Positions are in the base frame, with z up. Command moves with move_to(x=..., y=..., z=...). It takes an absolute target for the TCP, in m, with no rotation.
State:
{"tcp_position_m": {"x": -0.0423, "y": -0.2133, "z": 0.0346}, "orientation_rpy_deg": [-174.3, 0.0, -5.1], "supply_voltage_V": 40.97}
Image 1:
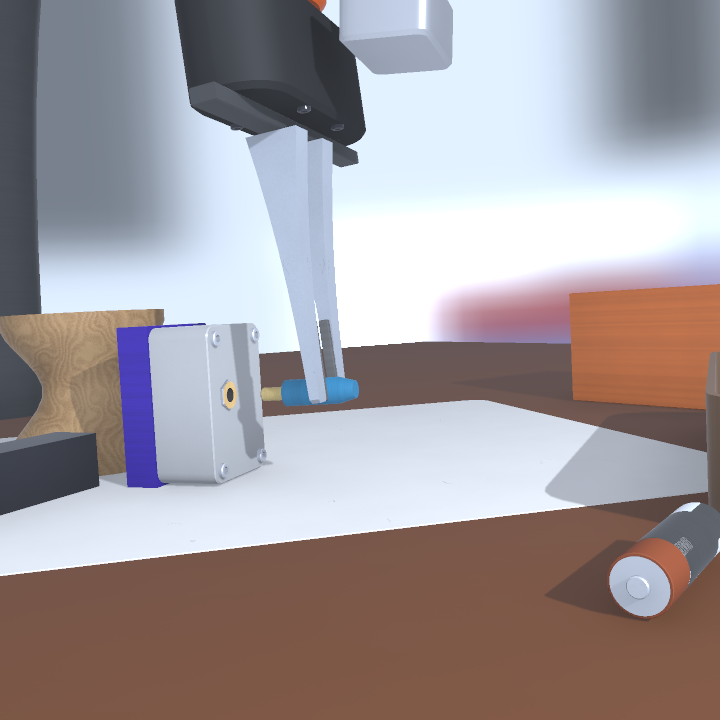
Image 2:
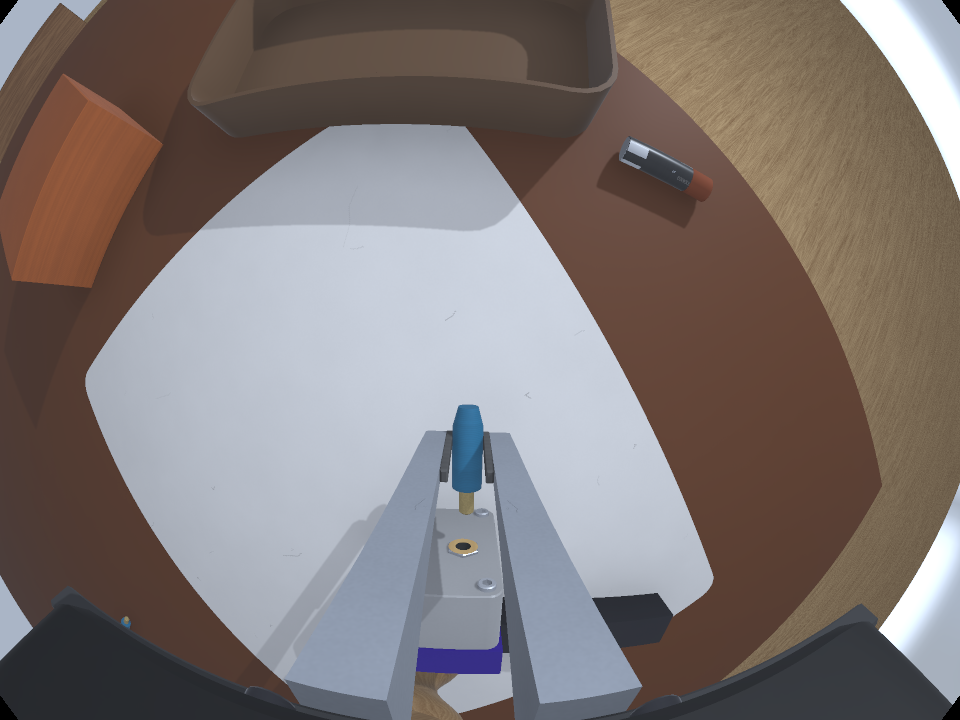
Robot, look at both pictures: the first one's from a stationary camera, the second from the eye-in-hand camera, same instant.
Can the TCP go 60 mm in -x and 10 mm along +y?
move_to(x=-0.1023, y=-0.2033, z=0.0346)
